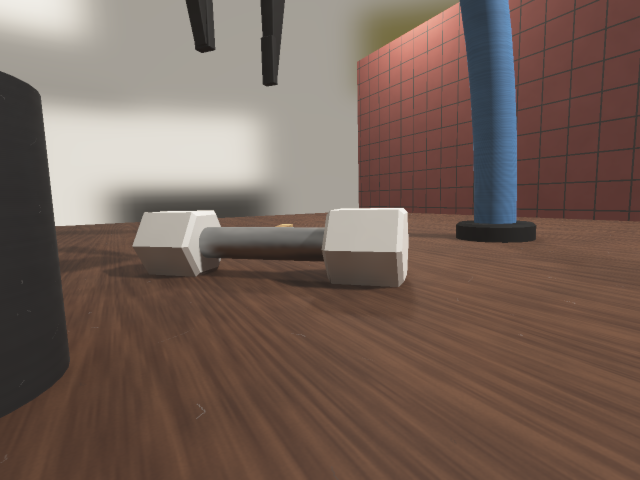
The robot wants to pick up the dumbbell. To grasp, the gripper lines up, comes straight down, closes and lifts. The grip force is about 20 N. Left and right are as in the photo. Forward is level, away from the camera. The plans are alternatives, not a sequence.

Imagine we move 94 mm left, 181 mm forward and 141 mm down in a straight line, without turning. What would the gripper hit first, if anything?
The cross-shaped piece

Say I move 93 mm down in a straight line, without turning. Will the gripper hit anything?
No.

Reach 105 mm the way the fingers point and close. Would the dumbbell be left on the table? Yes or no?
Yes
